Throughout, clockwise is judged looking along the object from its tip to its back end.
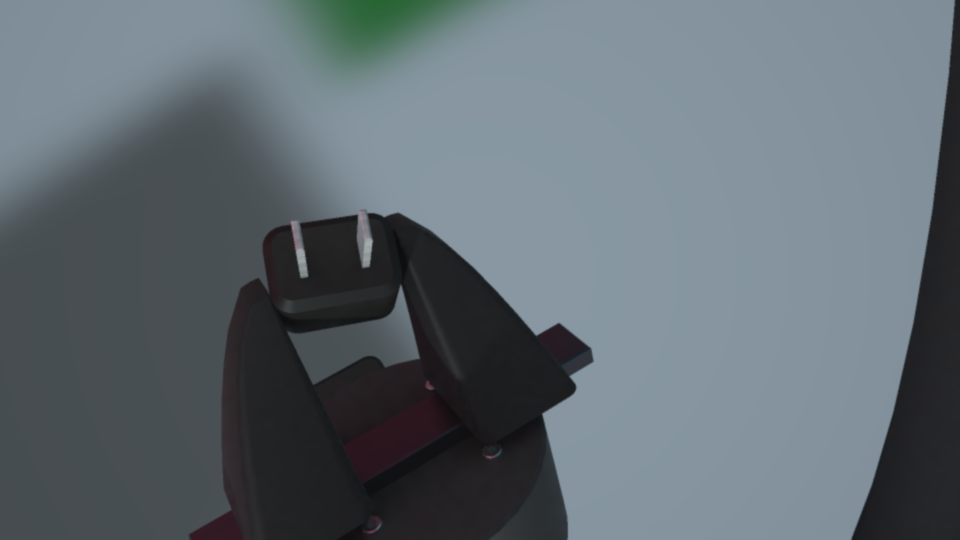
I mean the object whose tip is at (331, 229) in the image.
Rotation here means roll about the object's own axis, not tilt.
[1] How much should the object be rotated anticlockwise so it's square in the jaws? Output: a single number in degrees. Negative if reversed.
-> 18
